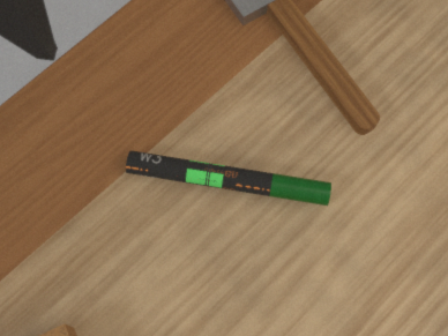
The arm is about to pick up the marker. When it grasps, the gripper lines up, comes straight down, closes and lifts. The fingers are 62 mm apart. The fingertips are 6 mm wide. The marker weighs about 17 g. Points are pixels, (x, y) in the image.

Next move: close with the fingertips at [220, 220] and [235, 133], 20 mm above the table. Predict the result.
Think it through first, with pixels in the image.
Way in: clear.
Between the pads: nothing. They close 4 mm short of it.
Answer: The fingers miss it, and close on air.
